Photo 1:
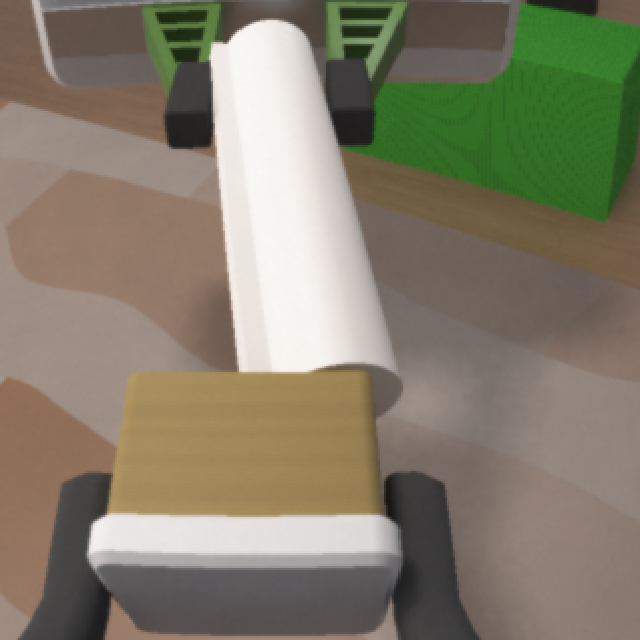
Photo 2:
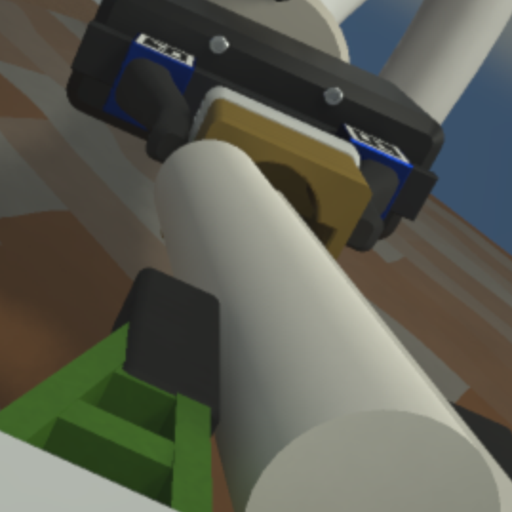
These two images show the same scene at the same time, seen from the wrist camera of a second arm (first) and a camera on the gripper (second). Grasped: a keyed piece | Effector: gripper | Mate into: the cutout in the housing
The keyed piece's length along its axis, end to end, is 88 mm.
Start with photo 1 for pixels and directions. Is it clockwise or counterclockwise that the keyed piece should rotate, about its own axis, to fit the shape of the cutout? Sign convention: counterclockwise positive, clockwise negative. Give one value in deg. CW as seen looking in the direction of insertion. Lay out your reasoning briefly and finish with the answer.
Across its tip, its midline runs from (258, 402) to (408, 398)
Matched to the cutout, that would run from (257, 410) to (412, 390)
So it's rolled about 12° counterclockwise
Final answer: -12

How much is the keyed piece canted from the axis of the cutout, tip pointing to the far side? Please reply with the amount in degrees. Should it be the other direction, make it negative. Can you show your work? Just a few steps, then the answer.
Tip at (335, 400)
50 mm back along its center line: (290, 168)
If it were straight, that would be at (324, 184)
The difference has a component of 17.8 px to the near side
At about 4.15 px/mm, that's 17.8 / 4.15 = 4.3 mm
Its rear end leans asin(4.3 / 50) = 5° that way, so its tip points to the far side
Final answer: 5

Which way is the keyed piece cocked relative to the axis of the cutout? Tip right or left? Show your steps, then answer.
Tip at (335, 400)
50 mm back along its center line: (290, 168)
If it were straight, that would be at (324, 184)
The difference has a component of 34.4 px left
At about 5.26 px/mm, that's 34.4 / 5.26 = 6.5 mm
Its rear end leans asin(6.5 / 50) = 7° that way, so its tip points right
Final answer: Right

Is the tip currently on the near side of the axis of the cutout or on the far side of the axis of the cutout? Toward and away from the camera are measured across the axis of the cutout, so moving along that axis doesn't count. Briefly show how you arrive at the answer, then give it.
Photo 1: tip at (335, 400), cutout at (254, 427)
Photo 2: tip at (207, 192), cutout at (263, 214)
Let g be the gap along the axis, d the offset away from photo 1's camera, and s the offset to the right in photo 1
s ≈ 11.8 mm
In photo 1 it looks 4.2 mm out along the axis: 0.84 g - 0.54 d + 0.04 s = 4.2
In photo 2 it looks -5.3 mm out along the axis: 0.34 g + 0.79 d - 0.52 s = -5.3
Solving: g = 4.0 mm, d = -0.7 mm
Final answer: Near side

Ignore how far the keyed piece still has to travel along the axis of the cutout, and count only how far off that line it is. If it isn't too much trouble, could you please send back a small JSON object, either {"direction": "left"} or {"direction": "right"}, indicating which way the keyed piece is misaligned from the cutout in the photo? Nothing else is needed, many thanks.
{"direction": "right"}
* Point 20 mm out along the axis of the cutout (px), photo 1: (257, 321)
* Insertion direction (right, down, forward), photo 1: [0.02, 0.70, -0.72]
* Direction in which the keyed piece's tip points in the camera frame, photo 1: [0.15, 0.75, -0.64]
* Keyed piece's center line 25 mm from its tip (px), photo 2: (230, 239)
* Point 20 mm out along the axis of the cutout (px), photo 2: (270, 255)
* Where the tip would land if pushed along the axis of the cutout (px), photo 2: (207, 185)
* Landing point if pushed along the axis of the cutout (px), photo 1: (337, 423)

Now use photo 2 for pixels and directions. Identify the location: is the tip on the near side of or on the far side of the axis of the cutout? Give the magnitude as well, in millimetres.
Near side, 6.1 mm

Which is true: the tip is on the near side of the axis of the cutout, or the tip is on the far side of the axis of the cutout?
Near side
